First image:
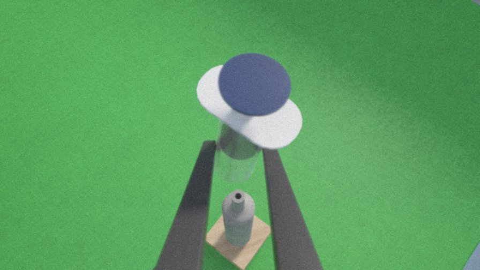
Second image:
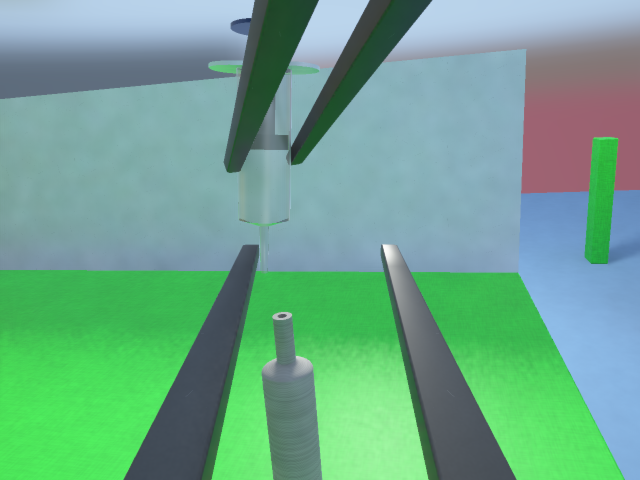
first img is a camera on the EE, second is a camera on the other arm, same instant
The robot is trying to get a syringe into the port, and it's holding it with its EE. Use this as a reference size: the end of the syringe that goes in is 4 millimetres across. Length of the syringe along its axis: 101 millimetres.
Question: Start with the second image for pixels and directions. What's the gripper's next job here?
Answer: Tilt the syringe's rear end 6 degrees left and 2 degrees toward the camera, pivoting on its leading end. Move the syringe 6 mm right and 2 mm toward the camera. Then slide it straight in.
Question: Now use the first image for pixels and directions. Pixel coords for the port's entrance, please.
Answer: (238, 196)
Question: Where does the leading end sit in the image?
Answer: (230, 179)
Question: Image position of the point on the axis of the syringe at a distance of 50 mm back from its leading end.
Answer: (239, 143)
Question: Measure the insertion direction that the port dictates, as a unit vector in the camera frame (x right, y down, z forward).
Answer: [0.00, 0.45, 0.89]
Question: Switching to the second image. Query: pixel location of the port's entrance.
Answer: (282, 315)
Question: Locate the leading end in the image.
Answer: (264, 272)
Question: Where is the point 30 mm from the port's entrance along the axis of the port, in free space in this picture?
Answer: (275, 251)
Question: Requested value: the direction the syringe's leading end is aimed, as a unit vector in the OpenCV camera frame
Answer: [-0.02, 0.98, 0.20]
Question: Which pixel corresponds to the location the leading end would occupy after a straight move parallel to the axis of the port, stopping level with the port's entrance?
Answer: (268, 315)
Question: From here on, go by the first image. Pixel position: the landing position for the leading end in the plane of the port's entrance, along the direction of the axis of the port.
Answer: (230, 189)
